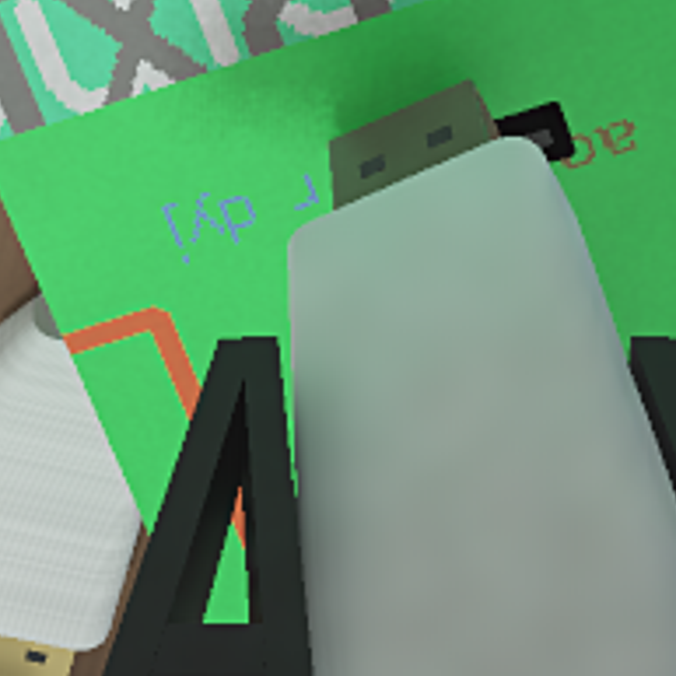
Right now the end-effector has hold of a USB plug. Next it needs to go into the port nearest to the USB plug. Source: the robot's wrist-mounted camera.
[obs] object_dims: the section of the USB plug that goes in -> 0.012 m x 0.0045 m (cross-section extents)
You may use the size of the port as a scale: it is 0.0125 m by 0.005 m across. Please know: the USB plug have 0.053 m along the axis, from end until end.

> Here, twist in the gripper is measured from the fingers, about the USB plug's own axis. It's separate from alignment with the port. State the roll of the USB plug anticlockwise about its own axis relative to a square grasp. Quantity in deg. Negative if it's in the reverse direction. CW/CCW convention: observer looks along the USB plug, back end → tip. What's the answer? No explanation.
28
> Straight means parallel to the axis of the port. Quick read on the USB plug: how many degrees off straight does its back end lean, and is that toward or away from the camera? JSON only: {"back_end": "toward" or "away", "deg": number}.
{"back_end": "toward", "deg": 6}
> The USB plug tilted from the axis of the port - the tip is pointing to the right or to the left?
right
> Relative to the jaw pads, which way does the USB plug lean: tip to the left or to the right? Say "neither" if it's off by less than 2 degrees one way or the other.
right
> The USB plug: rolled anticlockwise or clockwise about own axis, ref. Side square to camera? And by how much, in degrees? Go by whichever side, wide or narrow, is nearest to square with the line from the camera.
16 degrees anticlockwise
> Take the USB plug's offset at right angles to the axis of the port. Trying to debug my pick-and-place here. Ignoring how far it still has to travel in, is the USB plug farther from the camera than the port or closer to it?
Closer
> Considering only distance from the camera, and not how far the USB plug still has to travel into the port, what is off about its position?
It is too close to the camera
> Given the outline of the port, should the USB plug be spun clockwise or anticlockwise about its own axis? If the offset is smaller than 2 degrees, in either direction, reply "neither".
clockwise
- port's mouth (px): (489, 152)
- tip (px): (411, 134)
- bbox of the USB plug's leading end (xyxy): [326, 75, 497, 191]
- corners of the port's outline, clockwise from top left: (400, 150), (558, 99), (578, 154), (420, 204)
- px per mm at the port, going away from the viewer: 11.8
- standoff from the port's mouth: 0 mm
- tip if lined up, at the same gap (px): (490, 156)
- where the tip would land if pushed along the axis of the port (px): (410, 130)
